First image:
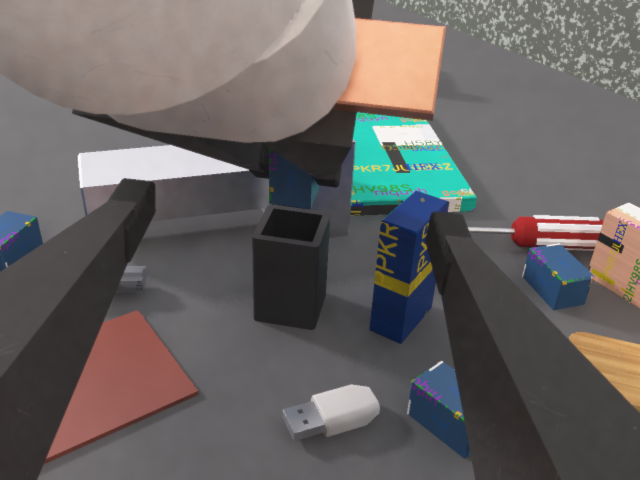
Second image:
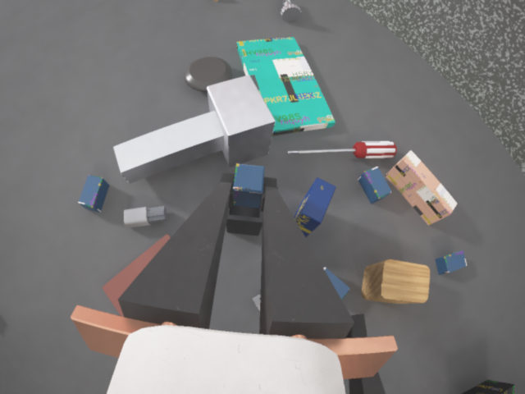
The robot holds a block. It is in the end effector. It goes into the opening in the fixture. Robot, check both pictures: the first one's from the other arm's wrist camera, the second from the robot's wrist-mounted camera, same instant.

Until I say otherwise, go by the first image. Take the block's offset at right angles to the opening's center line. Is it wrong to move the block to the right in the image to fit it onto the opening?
Yes

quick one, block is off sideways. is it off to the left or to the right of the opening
to the right

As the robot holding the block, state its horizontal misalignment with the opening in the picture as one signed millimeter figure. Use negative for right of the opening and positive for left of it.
-0.7 mm
